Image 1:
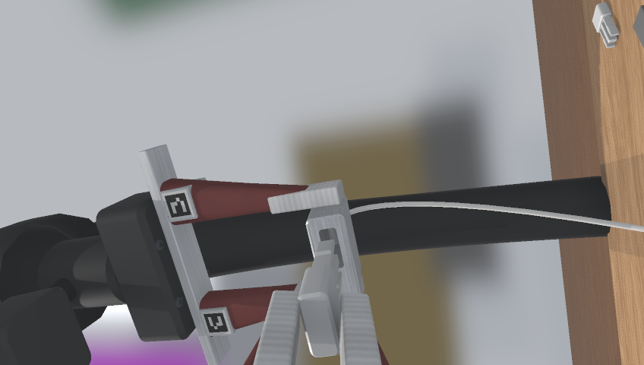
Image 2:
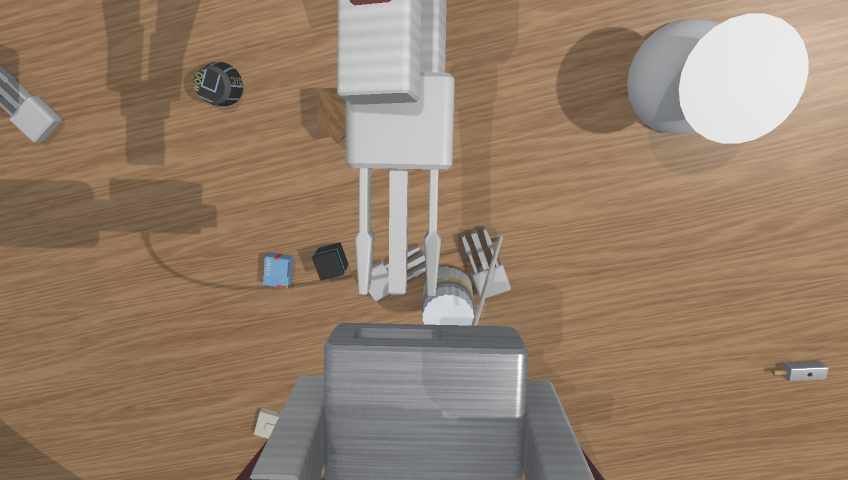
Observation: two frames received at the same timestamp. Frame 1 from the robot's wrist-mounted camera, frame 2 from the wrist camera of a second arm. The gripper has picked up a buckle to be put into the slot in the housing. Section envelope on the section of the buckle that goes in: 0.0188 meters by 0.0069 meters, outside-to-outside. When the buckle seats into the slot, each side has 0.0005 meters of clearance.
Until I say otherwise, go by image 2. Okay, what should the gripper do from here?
It's lined up and straight, so push it straight in.
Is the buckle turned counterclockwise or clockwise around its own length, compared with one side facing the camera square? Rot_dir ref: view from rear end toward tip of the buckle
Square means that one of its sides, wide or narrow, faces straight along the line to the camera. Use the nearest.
Clockwise
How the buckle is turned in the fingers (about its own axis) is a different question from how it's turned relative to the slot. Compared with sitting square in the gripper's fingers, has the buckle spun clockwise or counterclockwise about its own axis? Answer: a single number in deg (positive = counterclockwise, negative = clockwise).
14
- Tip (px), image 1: (330, 258)
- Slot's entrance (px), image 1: (331, 248)
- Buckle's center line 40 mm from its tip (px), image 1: (321, 313)
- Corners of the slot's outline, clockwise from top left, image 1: (318, 230), (335, 227), (344, 267), (327, 269)
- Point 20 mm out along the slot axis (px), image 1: (327, 270)
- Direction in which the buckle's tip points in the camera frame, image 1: [0.10, -0.26, 0.96]
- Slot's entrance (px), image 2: (397, 334)
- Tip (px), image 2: (397, 291)
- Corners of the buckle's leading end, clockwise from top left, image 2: (362, 287), (435, 288), (435, 295), (358, 294)
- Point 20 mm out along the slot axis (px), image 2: (398, 247)
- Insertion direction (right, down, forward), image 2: [-0.02, 0.99, 0.13]
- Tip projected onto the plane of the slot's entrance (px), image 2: (397, 333)
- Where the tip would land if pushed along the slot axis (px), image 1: (331, 248)
